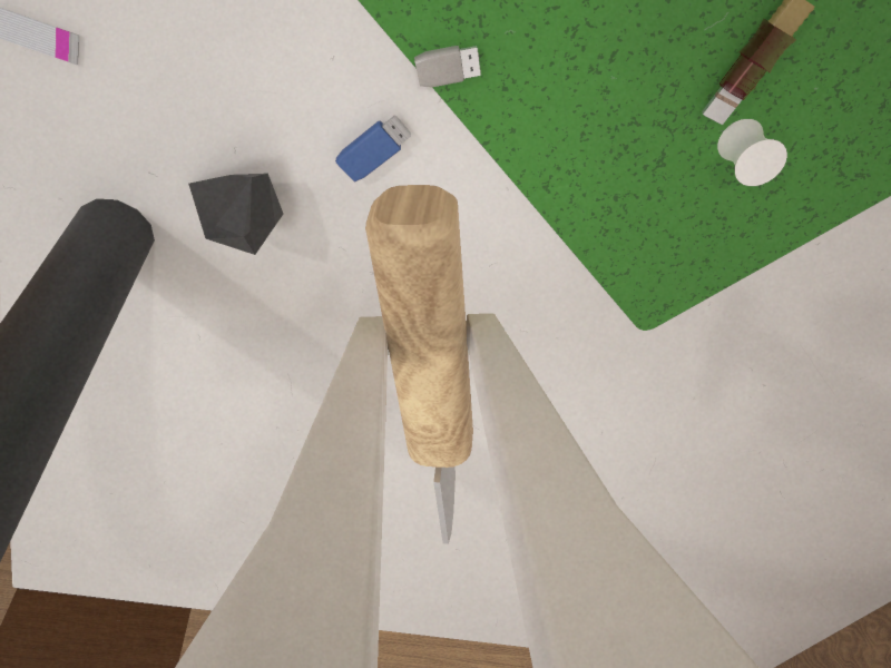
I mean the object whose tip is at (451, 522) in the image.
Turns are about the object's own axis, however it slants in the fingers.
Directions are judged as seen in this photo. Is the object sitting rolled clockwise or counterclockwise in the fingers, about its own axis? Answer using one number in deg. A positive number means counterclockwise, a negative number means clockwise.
-9.0

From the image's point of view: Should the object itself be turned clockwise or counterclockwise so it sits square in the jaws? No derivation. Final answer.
Counterclockwise

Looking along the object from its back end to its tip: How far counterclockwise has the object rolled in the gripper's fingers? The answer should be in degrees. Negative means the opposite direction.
-9.0
